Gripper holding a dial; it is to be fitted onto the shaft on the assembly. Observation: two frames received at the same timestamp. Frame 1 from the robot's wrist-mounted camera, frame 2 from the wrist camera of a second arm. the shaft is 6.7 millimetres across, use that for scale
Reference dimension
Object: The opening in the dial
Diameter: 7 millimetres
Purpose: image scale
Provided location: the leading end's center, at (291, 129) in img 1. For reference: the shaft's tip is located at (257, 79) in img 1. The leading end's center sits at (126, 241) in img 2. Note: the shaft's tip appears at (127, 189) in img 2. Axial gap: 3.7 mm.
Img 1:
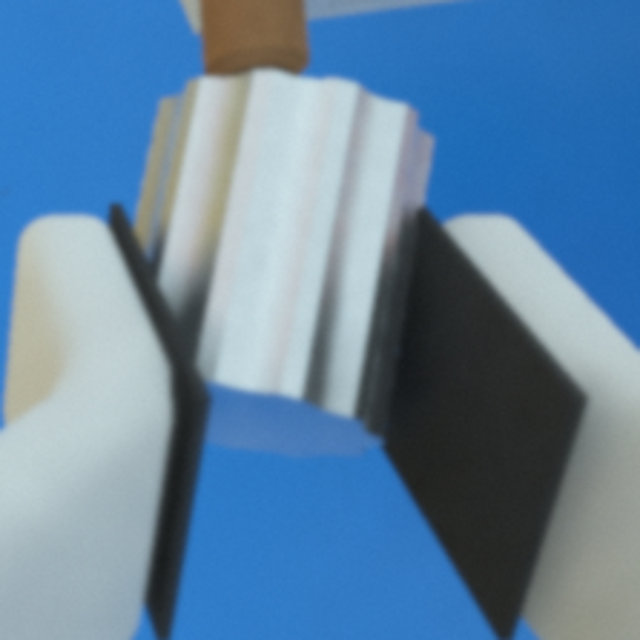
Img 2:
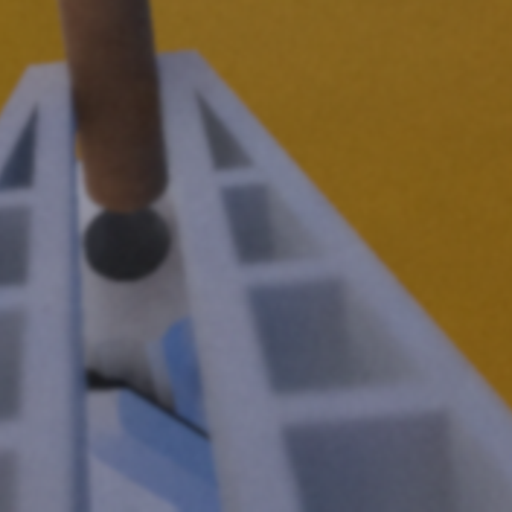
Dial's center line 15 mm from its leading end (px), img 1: (250, 346)
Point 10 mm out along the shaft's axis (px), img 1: (268, 223)
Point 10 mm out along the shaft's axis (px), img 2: (139, 283)
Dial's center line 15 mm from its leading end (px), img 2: (148, 339)
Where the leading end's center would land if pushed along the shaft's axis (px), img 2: (121, 206)
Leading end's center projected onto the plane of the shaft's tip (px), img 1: (287, 76)
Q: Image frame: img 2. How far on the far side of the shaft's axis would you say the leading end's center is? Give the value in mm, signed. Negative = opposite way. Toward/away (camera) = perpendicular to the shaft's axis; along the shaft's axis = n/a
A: -1.8
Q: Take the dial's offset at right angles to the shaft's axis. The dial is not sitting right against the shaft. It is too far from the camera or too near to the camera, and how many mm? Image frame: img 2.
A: Too near to the camera, by 1.8 mm.
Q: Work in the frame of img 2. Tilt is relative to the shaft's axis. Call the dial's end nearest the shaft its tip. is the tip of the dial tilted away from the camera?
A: no
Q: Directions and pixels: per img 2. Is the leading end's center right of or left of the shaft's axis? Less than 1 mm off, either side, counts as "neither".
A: neither
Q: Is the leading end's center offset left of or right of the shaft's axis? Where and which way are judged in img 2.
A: Left
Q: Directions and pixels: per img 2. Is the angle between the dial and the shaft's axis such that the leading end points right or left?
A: Left
